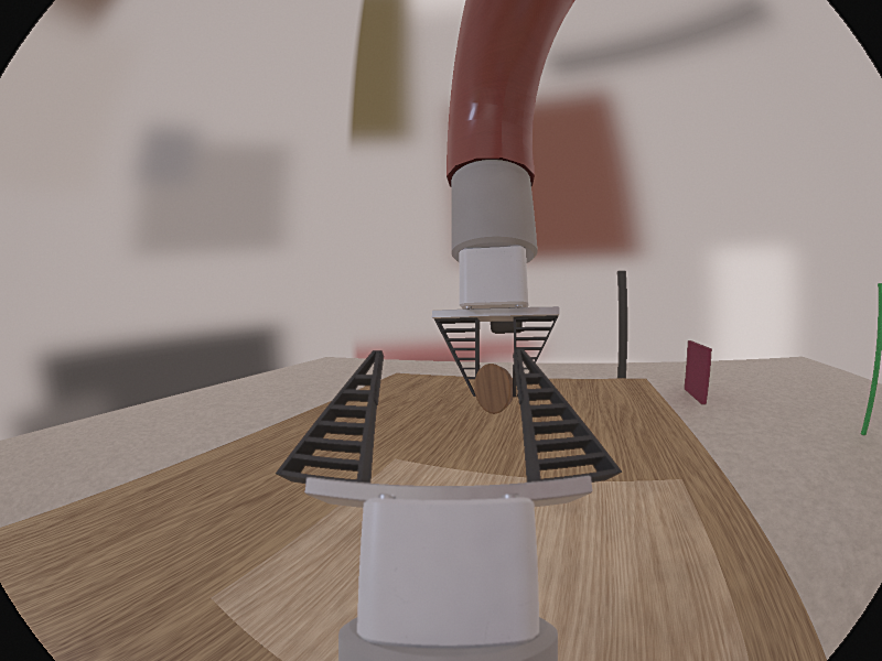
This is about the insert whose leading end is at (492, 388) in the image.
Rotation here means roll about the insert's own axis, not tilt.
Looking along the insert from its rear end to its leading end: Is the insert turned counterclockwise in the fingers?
No

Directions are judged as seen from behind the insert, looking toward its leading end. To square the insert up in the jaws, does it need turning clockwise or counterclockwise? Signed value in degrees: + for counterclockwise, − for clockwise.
9

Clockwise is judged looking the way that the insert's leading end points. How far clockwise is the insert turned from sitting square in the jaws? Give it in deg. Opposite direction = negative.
9
